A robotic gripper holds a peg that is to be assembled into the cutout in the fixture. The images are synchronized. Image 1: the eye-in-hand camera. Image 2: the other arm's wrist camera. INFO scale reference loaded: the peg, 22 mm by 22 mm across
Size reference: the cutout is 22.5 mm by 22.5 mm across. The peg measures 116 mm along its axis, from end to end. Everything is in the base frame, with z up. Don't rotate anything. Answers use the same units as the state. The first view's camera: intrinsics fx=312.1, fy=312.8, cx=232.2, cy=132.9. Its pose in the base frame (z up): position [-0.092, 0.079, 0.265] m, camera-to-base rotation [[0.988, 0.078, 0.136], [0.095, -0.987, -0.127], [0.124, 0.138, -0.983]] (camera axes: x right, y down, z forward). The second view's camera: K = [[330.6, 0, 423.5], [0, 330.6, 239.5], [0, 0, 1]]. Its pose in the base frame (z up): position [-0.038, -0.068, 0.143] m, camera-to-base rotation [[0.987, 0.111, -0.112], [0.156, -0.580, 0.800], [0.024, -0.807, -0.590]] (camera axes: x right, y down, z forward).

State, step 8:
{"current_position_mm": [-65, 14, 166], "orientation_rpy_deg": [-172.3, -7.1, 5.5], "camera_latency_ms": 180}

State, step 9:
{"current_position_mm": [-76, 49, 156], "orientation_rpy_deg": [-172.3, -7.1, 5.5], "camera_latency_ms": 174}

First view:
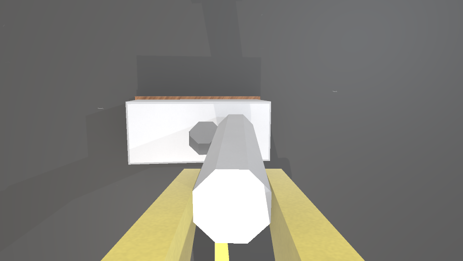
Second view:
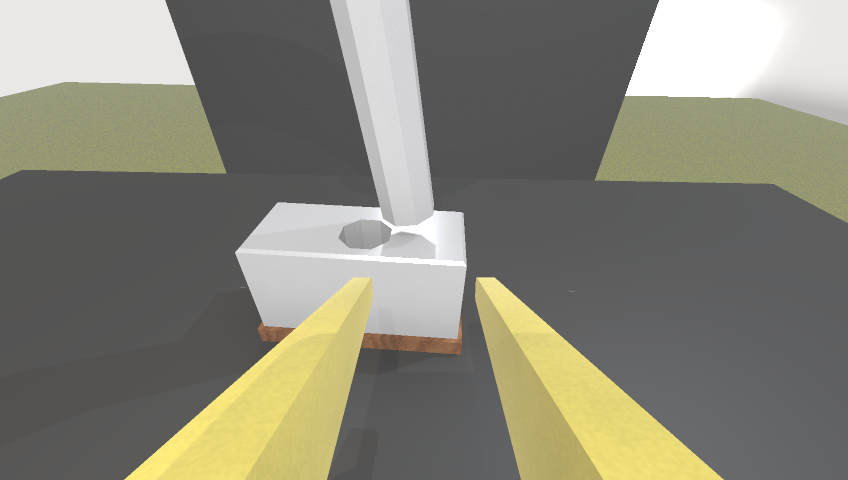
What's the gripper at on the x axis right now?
-76
